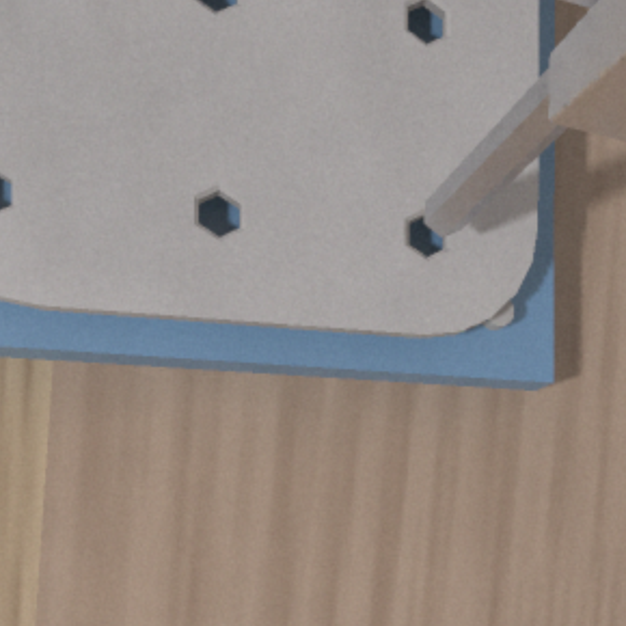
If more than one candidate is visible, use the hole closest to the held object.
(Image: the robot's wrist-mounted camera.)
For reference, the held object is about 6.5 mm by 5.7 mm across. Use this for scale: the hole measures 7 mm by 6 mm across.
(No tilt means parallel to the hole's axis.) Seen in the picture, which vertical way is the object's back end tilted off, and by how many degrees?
Up, 5°

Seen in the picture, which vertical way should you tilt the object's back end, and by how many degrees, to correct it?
Down, 5°

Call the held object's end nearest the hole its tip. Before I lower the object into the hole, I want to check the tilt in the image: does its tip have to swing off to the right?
Yes

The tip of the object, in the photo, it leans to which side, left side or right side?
left
